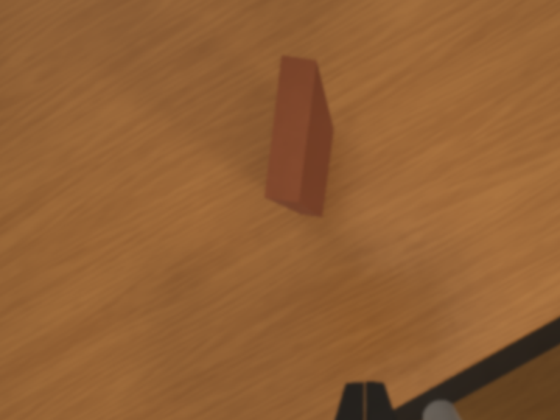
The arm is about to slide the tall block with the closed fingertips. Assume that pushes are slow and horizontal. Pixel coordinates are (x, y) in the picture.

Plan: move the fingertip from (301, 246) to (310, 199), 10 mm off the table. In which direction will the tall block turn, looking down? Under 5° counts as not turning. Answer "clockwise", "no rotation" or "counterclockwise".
no rotation
